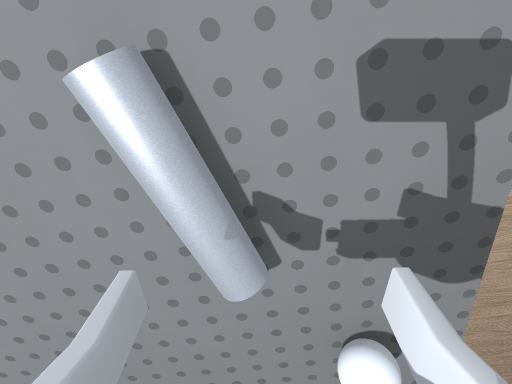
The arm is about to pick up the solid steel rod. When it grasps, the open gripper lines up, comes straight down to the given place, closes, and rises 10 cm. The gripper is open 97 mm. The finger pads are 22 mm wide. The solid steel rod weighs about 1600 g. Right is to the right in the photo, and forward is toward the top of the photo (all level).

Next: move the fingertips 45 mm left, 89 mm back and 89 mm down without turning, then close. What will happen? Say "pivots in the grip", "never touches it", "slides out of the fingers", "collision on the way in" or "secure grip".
slides out of the fingers

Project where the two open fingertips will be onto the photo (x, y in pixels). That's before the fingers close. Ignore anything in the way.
(149, 278) and (264, 277)
